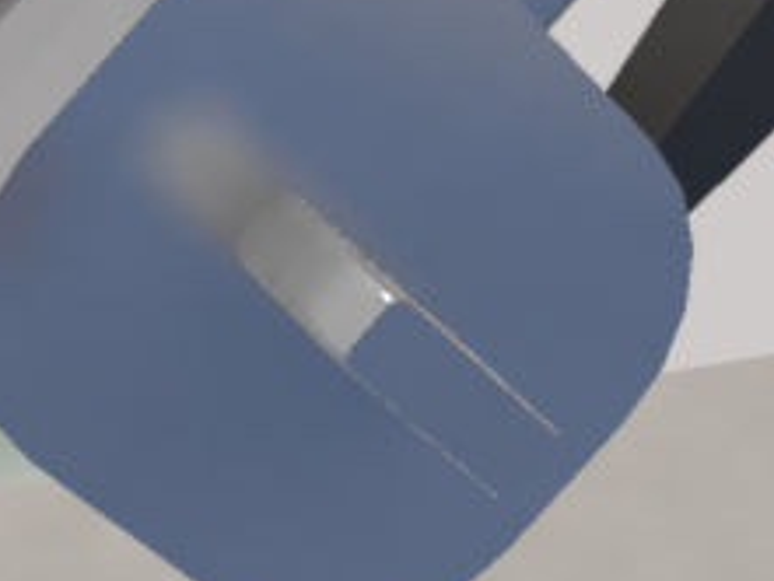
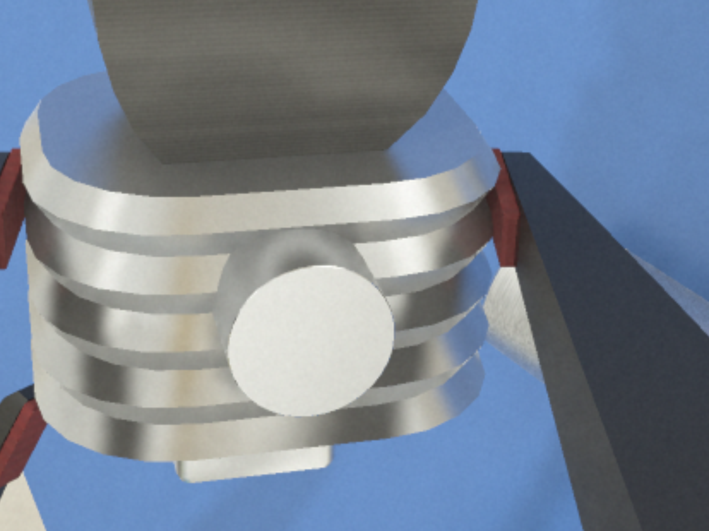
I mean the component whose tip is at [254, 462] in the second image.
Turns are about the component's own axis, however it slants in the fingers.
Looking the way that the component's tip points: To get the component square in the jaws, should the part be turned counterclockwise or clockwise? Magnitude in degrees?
11° clockwise
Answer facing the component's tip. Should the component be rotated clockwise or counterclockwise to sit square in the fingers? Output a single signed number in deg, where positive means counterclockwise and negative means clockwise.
11
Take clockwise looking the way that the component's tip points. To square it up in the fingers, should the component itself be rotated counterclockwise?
no
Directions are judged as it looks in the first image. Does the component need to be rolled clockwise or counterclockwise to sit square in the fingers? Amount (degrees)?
11° counterclockwise
